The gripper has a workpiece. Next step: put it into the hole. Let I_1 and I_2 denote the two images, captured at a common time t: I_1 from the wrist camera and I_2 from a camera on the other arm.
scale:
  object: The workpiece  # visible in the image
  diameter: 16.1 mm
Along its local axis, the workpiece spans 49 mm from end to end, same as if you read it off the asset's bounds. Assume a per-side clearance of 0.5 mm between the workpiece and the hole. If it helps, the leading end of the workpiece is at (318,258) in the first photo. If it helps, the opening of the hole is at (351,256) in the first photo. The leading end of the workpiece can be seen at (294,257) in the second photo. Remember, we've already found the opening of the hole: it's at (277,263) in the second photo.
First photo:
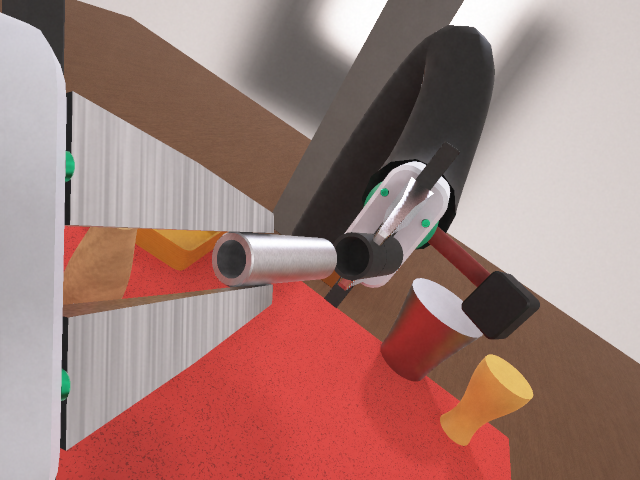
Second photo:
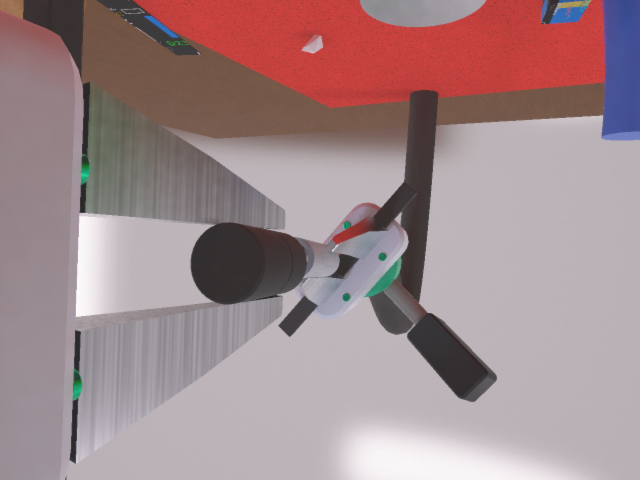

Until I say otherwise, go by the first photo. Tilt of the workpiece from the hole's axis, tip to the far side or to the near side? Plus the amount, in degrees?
far side, 1°
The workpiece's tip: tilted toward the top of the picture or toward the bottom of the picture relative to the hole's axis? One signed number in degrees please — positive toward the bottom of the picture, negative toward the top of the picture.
+1
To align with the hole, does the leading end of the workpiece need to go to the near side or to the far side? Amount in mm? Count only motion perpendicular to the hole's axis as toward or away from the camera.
near side, 2.4 mm
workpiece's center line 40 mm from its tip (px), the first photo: (252,259)
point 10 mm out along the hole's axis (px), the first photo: (340,256)
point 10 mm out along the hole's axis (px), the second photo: (286,262)
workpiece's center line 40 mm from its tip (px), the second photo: (319,260)
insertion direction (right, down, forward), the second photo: [-0.25, -0.05, -0.97]
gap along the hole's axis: 23.0 mm
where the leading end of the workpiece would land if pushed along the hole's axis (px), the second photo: (273,256)
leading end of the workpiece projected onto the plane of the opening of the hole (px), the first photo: (346,257)
